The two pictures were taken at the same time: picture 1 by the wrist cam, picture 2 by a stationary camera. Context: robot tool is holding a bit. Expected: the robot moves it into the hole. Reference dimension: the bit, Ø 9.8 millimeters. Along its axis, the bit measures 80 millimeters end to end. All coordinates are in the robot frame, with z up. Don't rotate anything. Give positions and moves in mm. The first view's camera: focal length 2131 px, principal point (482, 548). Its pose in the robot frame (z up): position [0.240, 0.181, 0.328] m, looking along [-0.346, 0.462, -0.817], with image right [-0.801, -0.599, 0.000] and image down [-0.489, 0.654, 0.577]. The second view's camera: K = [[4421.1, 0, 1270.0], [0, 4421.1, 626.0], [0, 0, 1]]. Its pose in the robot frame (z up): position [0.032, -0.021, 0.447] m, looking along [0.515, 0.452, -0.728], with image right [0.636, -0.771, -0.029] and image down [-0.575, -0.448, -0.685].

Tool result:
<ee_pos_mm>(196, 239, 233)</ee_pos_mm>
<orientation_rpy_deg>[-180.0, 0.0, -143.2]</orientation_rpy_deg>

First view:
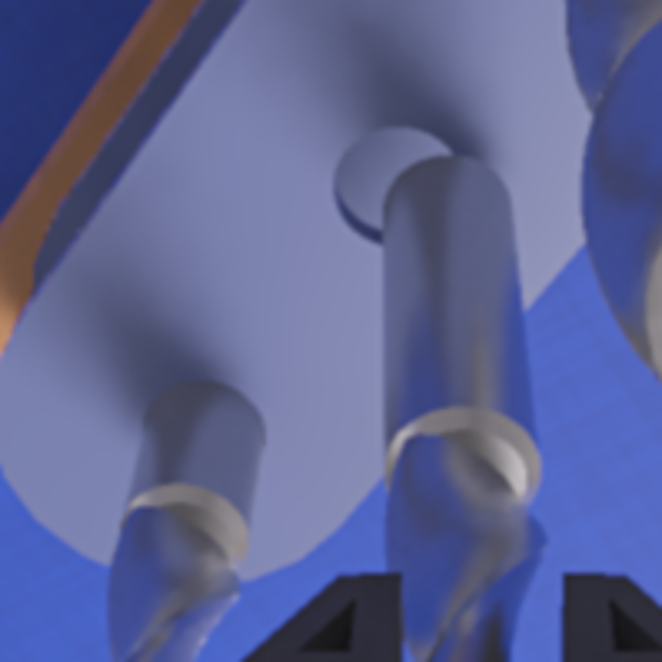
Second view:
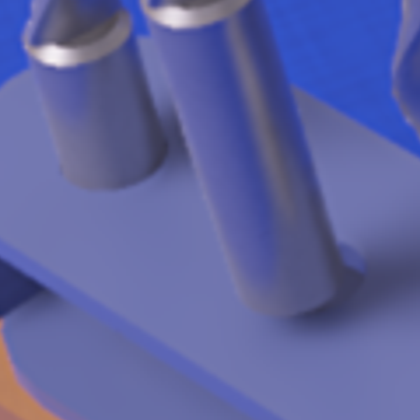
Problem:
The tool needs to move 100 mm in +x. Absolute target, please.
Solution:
(296, 239, 233)
